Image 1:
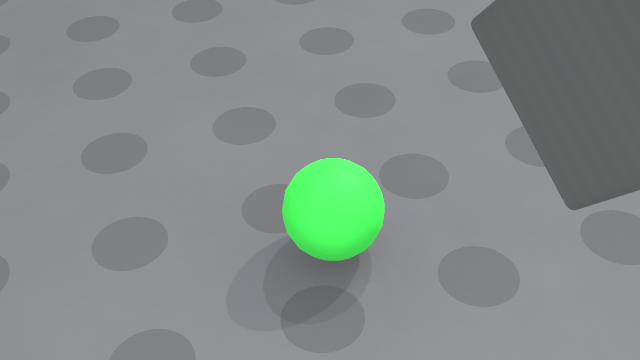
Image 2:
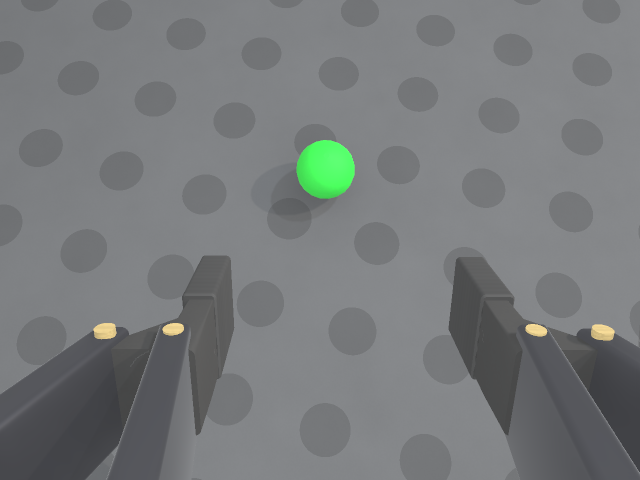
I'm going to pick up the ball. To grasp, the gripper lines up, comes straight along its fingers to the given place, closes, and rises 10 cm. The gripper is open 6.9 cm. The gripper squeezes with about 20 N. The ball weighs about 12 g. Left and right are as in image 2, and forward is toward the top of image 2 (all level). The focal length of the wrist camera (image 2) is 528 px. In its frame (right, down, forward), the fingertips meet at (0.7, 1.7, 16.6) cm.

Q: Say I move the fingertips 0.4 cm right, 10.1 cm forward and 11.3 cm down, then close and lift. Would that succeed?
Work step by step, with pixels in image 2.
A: Open fingertips: (276, 169) and (395, 169)
Their height above the table: 1.8 cm
Way in: clear.
The fingers overlap it by 1.6 cm from their tips.
Width at the pads: 3.3 cm
Once gripped, the pads press on it about 10° from head-on.
Weight: about 12 g
Center of mass: (325, 169)
The pads can hold that.
Answer: Yes

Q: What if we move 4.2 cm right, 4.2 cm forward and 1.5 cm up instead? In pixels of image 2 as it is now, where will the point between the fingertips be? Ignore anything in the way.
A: (475, 153)

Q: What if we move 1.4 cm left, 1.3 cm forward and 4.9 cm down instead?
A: (301, 290)
